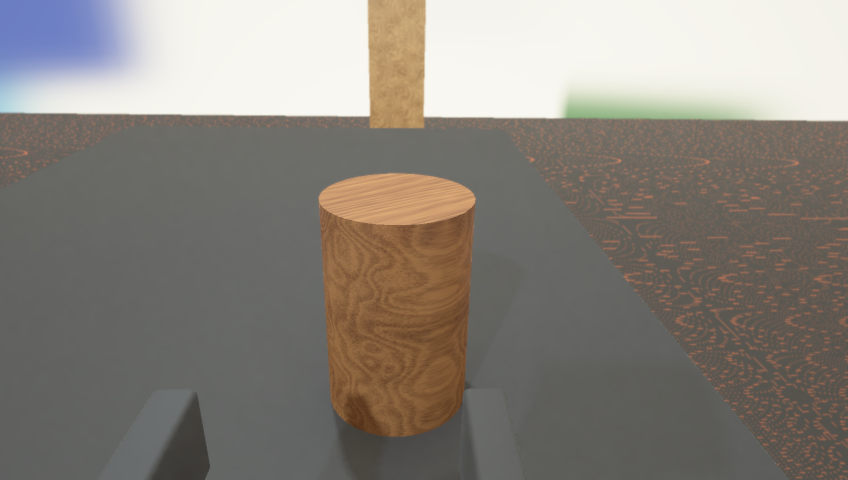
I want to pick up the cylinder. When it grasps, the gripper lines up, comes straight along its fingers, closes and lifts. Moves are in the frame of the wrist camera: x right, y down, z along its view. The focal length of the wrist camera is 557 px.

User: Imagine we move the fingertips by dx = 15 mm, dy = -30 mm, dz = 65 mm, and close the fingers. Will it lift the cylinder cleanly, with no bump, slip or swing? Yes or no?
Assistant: No
